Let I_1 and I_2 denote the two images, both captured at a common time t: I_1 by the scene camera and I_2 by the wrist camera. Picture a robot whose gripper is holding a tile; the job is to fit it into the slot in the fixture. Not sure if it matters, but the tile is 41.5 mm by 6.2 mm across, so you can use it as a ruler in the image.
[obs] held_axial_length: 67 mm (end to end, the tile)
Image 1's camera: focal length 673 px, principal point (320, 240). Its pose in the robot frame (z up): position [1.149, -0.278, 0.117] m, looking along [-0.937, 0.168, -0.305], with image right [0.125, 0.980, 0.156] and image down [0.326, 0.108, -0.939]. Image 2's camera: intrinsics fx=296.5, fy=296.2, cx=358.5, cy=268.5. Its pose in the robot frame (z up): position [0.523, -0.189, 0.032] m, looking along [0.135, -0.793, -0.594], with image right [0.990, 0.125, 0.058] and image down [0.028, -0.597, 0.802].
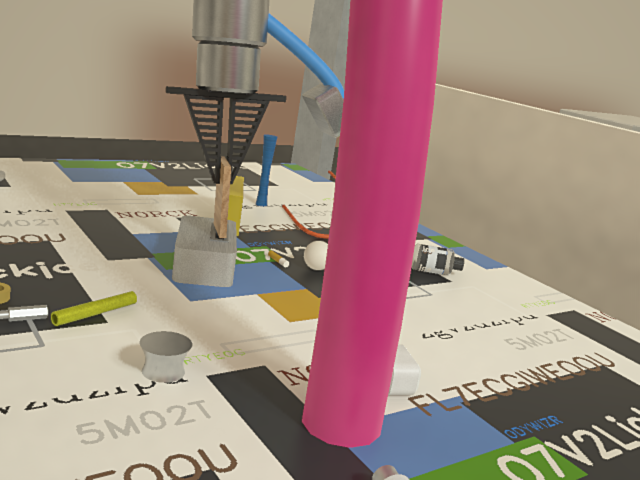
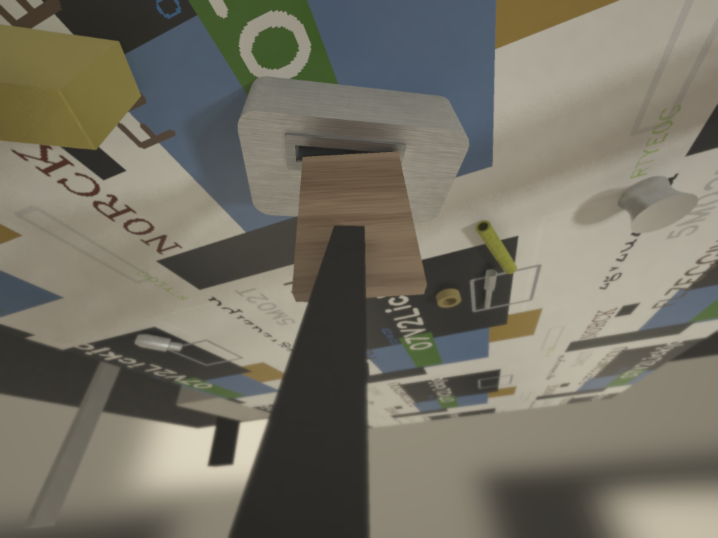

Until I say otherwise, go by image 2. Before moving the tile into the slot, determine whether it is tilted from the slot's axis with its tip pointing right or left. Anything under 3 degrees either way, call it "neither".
neither

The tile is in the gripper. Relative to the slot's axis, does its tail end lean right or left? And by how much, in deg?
0 degrees

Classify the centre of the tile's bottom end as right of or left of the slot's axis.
right

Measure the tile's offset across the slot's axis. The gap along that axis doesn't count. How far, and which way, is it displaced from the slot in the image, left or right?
2.3 mm right

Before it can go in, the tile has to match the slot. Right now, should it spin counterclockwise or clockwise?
clockwise

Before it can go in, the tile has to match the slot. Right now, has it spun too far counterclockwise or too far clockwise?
counterclockwise

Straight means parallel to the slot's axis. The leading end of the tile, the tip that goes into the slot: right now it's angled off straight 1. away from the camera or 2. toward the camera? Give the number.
2

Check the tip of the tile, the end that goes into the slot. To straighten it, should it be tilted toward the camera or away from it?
Away from it

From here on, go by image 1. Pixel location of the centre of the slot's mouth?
(219, 231)

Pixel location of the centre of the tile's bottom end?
(219, 230)

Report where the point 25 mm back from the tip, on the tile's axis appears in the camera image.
(221, 205)

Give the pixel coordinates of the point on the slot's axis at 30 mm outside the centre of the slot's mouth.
(223, 201)

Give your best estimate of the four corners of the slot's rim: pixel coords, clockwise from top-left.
(216, 224), (223, 225), (223, 239), (215, 238)

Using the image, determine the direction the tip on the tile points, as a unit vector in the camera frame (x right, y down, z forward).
[-0.11, 0.94, 0.32]

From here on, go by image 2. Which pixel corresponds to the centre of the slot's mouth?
(345, 157)

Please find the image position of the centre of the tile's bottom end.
(350, 160)

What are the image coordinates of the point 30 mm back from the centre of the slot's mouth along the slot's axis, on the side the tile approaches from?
(347, 202)

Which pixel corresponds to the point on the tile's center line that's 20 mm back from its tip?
(352, 191)

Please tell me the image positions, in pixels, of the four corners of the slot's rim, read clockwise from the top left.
(296, 146), (393, 154), (390, 168), (297, 161)

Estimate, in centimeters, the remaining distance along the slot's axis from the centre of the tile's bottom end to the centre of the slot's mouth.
0.15 cm

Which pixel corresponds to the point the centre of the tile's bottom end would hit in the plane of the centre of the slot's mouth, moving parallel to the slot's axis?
(350, 158)

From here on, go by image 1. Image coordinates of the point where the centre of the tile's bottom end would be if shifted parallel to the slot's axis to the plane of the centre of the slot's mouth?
(219, 232)

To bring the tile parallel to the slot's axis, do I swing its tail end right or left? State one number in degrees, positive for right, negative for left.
3
